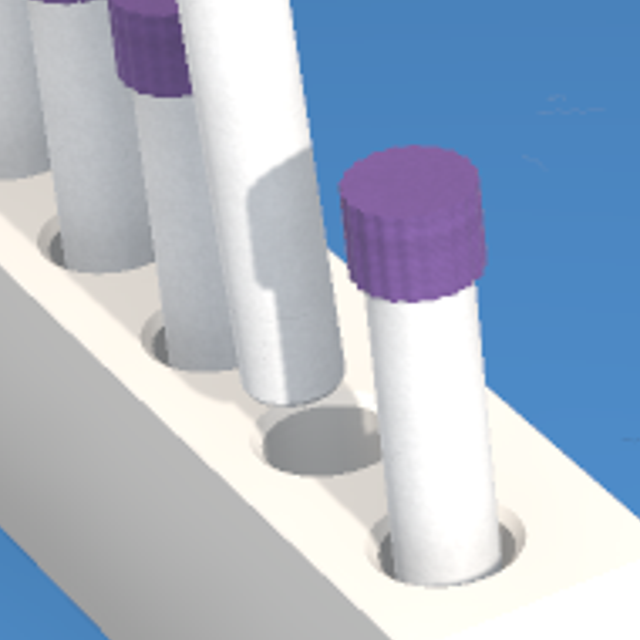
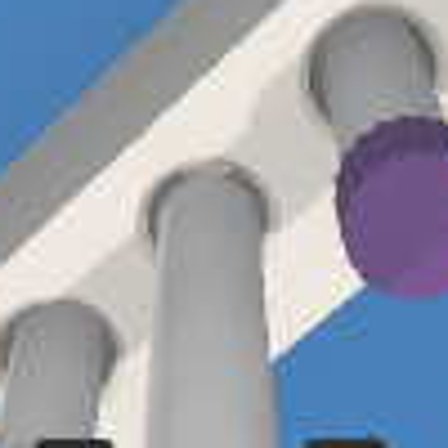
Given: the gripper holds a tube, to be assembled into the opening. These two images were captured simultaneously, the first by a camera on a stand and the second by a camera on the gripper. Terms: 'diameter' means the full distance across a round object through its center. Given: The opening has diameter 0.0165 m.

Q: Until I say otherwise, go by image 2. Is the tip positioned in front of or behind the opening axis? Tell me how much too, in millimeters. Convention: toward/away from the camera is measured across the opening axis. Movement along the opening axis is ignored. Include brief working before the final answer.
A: Image 2: tip at (209, 221), opening at (208, 225)
Image 1: tip at (294, 381), opening at (327, 432)
Let g be the gap along the axis, d the offset away from image 2's camera, and s the offset to the right in image 2
s ≈ 0.2 mm
In image 2 it looks -0.5 mm out along the axis: 0.38 g + 0.93 d = -0.5
In image 1 it looks 6.7 mm out along the axis: 0.84 g - 0.16 d + 0.52 s = 6.7
Solving: g = 7.2 mm, d = -3.5 mm
Answer: in front, 3.5 mm

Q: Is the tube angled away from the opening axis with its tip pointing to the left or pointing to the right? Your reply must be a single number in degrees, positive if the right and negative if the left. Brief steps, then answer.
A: Tip at (209, 221)
50 mm back along its center line: (209, 392)
If it were straight, that would be at (213, 407)
The difference has a component of 3.0 px to the left
At about 9.75 px/mm, that's 3.0 / 9.75 = 0.3 mm
Its back end leans asin(0.3 / 50) = 0° that way
Answer: 0

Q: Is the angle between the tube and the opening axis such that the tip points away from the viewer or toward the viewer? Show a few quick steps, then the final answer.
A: If it were straight, the tube would be seen about 22° from end-on
It's seen about 20° from end-on
Its back end leans 22 - 20 = 2° toward the viewer, so its tip points away from the viewer
Answer: away
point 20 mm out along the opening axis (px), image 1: (311, 294)
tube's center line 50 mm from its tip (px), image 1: (236, 22)
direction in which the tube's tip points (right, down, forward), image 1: [0.09, 0.79, 0.60]
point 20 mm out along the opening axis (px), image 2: (209, 287)
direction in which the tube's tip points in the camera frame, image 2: [-0.01, -0.52, 0.85]
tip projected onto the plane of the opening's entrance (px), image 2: (208, 201)
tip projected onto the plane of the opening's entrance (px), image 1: (300, 430)
